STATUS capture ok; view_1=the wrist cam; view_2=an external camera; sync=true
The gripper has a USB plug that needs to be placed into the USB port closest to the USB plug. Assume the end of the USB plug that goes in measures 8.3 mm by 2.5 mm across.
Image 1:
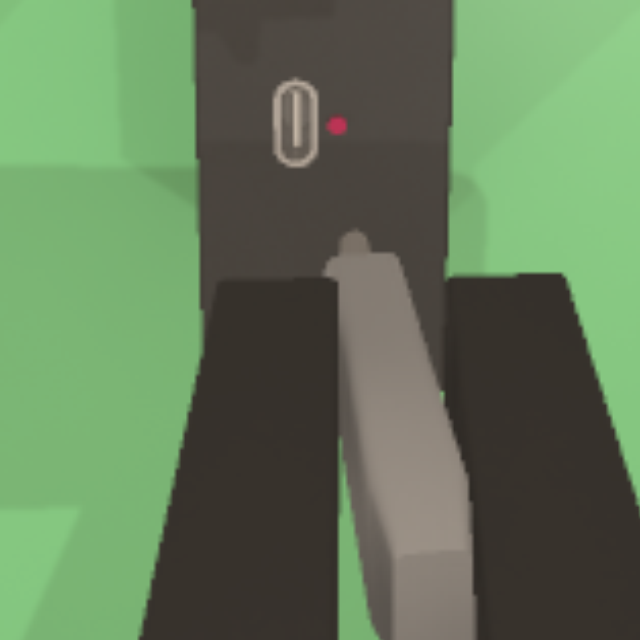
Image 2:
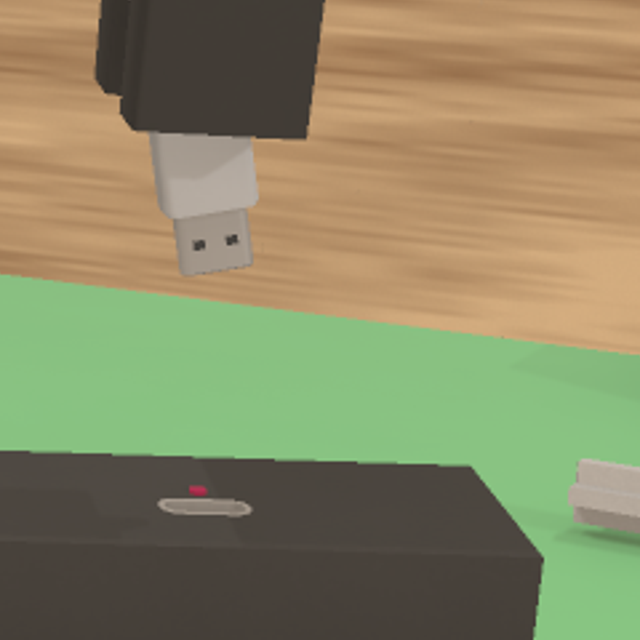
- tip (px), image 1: (354, 274)
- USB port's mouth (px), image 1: (295, 123)
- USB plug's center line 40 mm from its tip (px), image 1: (419, 551)
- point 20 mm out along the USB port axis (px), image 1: (289, 235)
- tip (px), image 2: (217, 269)
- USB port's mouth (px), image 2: (204, 507)
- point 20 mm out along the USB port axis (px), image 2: (221, 334)
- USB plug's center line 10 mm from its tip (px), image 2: (205, 181)
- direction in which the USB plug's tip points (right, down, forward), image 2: [0.15, 0.97, 0.16]
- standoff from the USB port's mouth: 25.5 mm
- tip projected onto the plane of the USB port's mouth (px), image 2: (197, 487)
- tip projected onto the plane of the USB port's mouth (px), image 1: (352, 125)
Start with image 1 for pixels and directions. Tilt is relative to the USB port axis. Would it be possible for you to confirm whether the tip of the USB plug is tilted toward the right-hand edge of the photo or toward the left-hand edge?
It is tilted toward the left-hand edge.
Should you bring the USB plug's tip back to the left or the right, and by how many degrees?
The right, 5°
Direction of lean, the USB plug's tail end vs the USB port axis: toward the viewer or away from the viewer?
toward
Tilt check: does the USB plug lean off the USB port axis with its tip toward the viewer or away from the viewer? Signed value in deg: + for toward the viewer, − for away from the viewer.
-12
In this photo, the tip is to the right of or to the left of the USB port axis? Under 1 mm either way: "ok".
right
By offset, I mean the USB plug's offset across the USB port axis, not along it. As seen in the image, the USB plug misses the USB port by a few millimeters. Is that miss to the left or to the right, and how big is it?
To the right, 6.0 mm
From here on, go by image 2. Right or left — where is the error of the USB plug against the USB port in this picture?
Left
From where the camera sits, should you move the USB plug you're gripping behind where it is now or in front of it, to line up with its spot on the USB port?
In front
